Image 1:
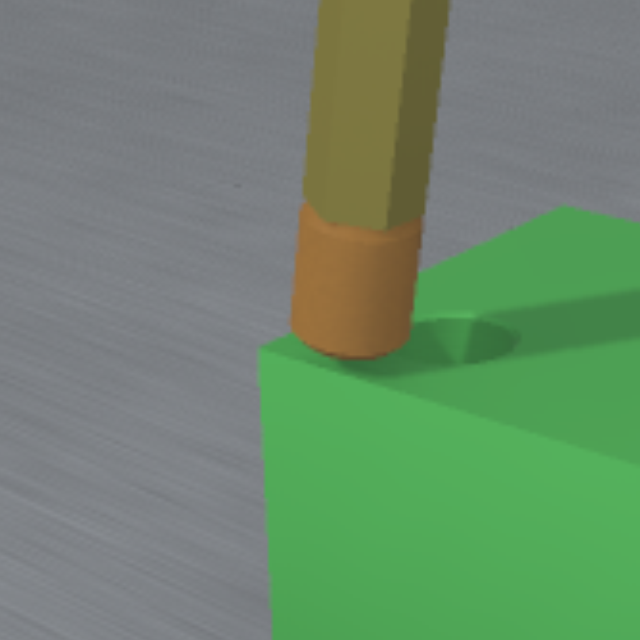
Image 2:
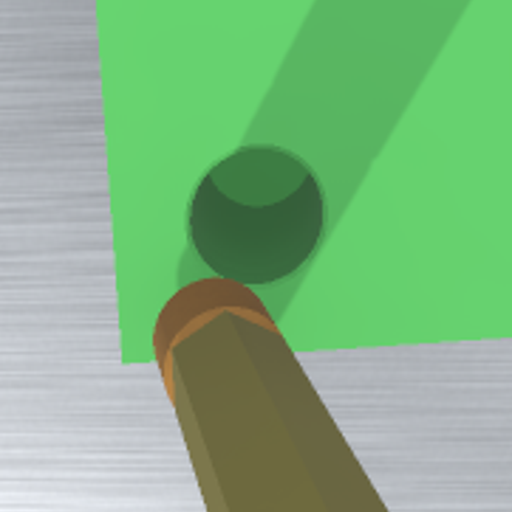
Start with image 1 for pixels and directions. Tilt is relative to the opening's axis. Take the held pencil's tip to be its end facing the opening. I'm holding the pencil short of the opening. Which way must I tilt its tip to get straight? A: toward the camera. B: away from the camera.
A
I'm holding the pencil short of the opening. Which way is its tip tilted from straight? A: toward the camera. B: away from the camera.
B
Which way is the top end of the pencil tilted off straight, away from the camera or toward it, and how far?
Toward the camera, 5 degrees
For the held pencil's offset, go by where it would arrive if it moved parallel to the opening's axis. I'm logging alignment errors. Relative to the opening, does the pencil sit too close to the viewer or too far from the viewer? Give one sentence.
It sits too close to the viewer.
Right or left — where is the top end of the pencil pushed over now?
It is pushed over to the right.
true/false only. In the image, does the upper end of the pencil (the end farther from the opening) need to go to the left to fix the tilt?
true
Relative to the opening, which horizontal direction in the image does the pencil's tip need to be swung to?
Right
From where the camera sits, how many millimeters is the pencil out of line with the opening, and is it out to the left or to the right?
8.7 mm, to the left
